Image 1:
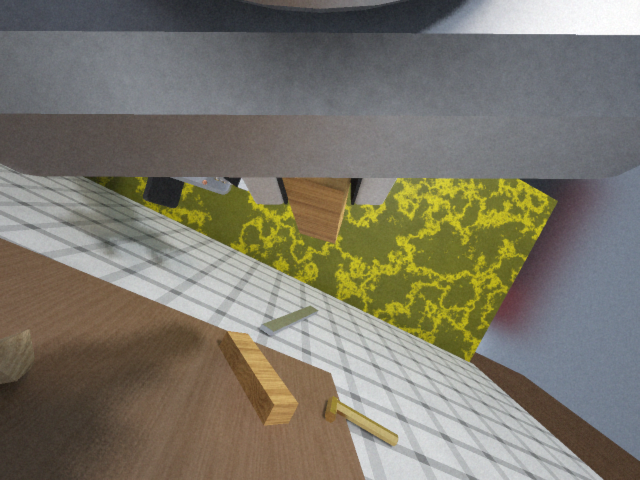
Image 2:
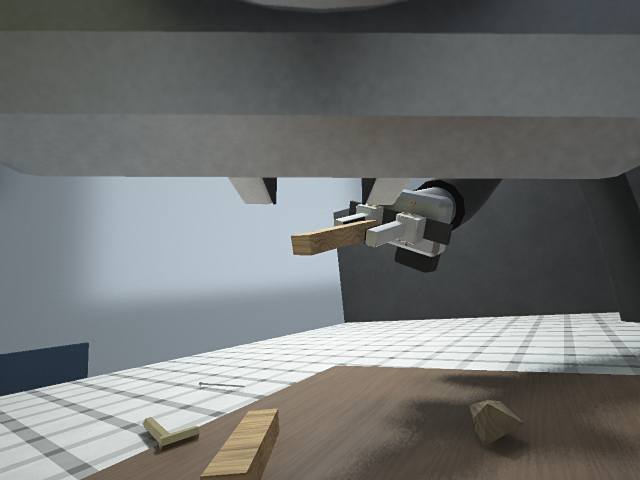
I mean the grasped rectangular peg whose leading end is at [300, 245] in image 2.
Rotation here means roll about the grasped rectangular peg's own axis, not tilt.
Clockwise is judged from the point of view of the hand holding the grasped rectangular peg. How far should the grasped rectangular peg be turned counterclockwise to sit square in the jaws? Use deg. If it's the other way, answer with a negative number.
17

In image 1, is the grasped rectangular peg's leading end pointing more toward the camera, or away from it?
away
